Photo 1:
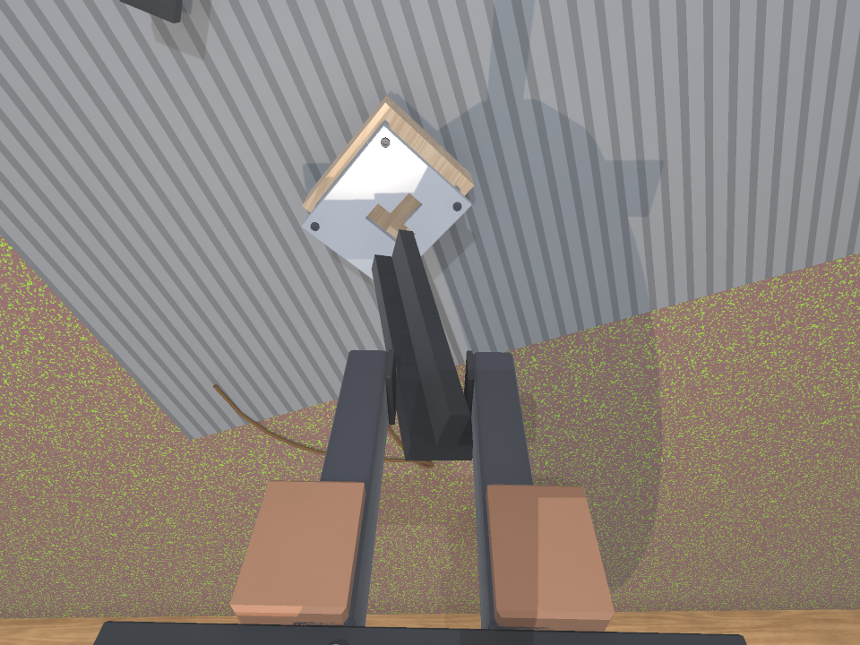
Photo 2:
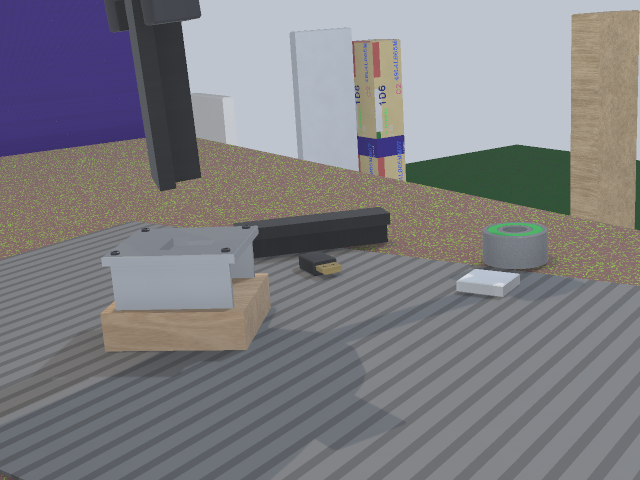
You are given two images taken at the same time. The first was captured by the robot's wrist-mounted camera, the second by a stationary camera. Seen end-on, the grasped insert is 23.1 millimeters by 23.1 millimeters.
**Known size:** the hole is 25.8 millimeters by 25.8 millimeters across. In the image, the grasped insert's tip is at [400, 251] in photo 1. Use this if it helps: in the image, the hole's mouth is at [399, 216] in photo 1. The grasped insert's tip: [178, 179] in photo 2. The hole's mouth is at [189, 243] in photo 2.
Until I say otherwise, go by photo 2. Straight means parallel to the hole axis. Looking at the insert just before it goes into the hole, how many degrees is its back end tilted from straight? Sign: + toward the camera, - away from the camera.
+11°
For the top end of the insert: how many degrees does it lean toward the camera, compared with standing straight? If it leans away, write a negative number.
+11°
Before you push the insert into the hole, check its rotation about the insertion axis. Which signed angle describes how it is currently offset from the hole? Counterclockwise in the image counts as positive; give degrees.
+28°
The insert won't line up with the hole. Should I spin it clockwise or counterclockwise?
Spin it 28° clockwise.
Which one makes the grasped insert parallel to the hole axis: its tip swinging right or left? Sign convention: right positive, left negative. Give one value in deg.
-2
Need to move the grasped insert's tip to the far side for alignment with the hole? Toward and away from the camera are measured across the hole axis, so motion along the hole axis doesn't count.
Yes
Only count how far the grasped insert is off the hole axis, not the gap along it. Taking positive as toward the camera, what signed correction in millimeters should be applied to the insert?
-2 mm
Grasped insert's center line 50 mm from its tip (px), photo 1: [418, 319]
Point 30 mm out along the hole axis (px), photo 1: [398, 241]
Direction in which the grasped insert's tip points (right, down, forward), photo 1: [-0.19, -0.66, 0.73]
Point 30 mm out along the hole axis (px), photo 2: [183, 187]
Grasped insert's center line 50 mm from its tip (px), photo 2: [164, 85]
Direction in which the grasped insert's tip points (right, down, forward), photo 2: [0.06, 0.90, 0.42]
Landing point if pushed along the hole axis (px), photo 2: [184, 244]
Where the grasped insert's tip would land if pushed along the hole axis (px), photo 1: [401, 221]
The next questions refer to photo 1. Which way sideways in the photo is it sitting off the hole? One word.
right
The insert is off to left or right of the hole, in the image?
Right
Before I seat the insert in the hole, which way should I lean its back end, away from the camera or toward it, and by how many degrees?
Toward the camera, by 6 degrees.
